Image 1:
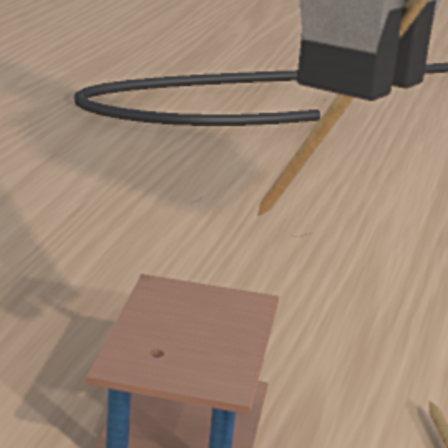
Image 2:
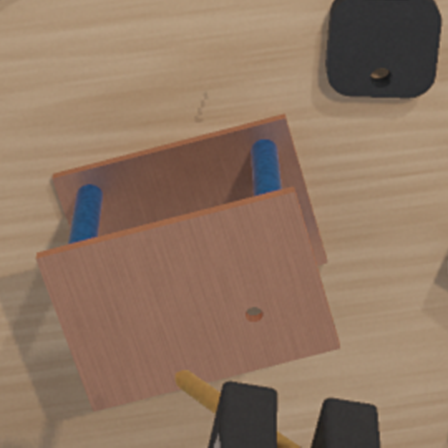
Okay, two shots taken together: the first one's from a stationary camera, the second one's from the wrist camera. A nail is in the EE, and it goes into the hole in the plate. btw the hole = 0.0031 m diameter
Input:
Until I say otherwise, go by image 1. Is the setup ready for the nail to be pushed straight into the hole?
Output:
No. Tilt the nail's rear end 18 degrees left and 29 degrees to the far side, pivoting on its tip. Move the nail 17.8 mm left and 5.8 mm to the near side. Then guide it straight in.
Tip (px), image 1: (258, 215)
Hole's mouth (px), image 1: (156, 353)
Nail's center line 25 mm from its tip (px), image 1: (314, 139)
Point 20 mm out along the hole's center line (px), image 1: (162, 267)
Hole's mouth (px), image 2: (254, 314)
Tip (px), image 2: (176, 374)
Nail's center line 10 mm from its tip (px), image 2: (196, 388)
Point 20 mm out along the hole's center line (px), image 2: (259, 399)
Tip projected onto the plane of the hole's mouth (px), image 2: (180, 246)
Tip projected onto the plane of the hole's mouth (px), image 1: (243, 346)

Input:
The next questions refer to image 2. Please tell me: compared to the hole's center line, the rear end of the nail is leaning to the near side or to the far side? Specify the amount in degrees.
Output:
Near side, 29 degrees

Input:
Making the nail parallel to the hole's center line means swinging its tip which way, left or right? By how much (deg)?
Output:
Right, 18 degrees

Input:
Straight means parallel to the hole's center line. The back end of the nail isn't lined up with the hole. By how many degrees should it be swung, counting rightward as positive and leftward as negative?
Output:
-18°
